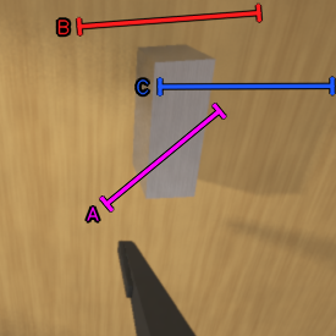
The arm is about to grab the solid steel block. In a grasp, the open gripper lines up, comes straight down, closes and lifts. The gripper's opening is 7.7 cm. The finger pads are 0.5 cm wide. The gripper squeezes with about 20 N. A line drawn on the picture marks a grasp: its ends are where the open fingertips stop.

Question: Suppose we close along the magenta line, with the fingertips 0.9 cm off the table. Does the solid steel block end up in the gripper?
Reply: No.
